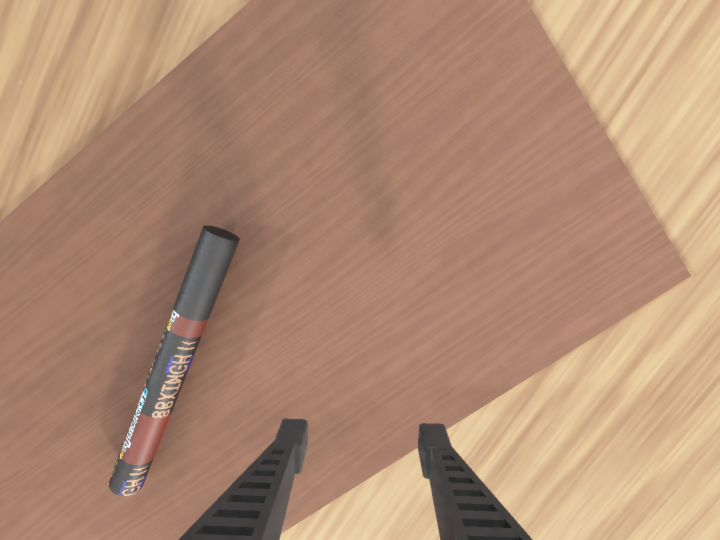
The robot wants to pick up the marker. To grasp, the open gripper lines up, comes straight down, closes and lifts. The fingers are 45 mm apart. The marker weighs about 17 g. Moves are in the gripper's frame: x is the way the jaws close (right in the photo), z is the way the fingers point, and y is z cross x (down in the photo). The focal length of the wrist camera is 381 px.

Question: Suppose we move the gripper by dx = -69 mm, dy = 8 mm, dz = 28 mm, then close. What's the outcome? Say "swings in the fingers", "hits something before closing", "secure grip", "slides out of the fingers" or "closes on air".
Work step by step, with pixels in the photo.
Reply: Open fingertips: (177, 407) and (268, 410)
Their height above the table: 7 mm
Way in: a finger hits the marker at (146, 415).
Answer: hits something before closing
